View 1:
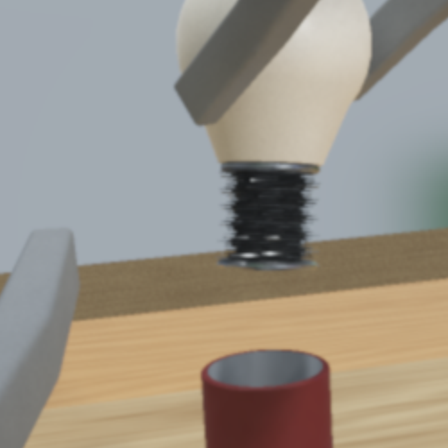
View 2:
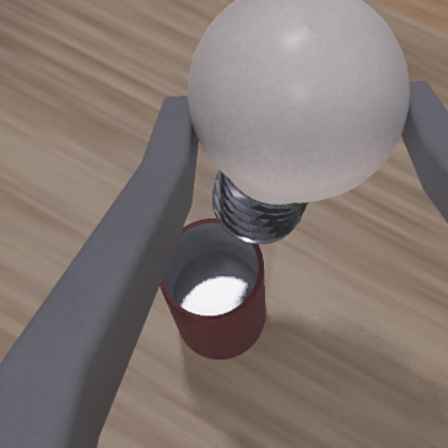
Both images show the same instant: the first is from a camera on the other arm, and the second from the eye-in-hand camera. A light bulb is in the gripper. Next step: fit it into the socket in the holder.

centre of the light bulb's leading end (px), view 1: (267, 268)
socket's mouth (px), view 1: (265, 367)
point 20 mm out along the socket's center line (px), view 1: (261, 285)
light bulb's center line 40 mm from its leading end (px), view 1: (272, 107)
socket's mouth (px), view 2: (211, 268)
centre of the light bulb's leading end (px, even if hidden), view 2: (257, 203)
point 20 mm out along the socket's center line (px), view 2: (206, 245)
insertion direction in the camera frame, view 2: [-0.03, 0.49, 0.87]
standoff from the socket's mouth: 19.8 mm
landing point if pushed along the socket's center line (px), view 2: (258, 227)
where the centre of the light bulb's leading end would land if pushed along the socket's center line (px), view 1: (271, 345)
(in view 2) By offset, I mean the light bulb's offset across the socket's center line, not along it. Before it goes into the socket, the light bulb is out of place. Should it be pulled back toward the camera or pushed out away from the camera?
Pulled back
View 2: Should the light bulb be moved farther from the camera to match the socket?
No
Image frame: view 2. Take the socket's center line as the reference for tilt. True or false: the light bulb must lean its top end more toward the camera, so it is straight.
True
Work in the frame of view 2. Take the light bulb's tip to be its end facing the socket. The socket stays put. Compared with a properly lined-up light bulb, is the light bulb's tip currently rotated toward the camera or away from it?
The tip is rotated 3° toward the camera.
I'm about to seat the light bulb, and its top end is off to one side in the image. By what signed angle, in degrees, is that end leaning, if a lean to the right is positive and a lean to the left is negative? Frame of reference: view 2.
11°
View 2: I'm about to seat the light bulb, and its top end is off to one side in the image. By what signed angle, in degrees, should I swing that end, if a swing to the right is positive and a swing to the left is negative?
-11°
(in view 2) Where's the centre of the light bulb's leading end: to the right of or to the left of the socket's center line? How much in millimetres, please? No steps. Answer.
right, 15.1 mm
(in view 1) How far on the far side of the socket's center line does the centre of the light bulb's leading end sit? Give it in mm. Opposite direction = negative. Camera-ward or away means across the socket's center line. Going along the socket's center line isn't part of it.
18.0
